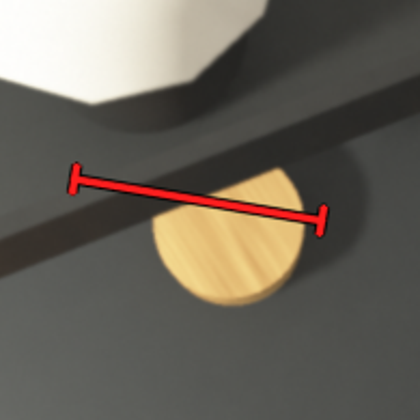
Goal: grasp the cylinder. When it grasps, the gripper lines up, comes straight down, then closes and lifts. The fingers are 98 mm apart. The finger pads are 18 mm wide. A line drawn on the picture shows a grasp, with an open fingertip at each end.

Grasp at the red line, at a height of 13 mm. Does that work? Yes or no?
Yes
